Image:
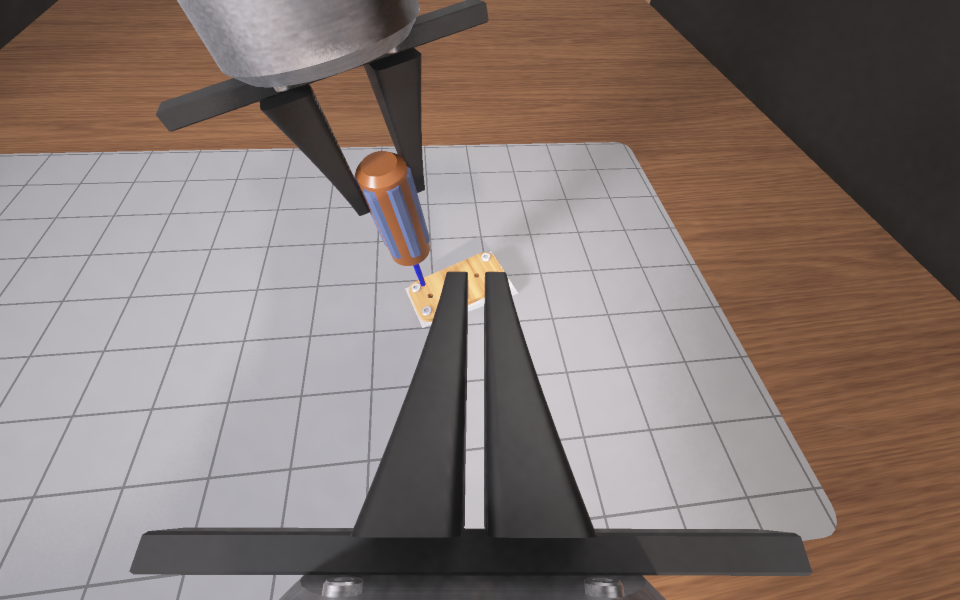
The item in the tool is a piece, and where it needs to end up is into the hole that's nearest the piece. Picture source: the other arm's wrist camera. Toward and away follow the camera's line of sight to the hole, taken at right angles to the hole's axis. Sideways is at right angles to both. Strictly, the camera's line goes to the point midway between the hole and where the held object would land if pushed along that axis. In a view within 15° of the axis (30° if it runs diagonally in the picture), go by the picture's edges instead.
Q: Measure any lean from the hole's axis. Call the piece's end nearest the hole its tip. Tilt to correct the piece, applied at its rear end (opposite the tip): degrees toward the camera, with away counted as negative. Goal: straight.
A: -2°
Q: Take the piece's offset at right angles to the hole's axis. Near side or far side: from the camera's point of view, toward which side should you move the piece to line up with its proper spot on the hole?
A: Near side
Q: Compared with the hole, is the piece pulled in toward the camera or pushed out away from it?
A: Pushed out
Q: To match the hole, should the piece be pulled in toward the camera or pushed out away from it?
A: Pulled in
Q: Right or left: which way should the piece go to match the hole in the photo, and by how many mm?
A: Right, 2 mm
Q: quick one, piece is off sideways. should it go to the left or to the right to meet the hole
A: to the right
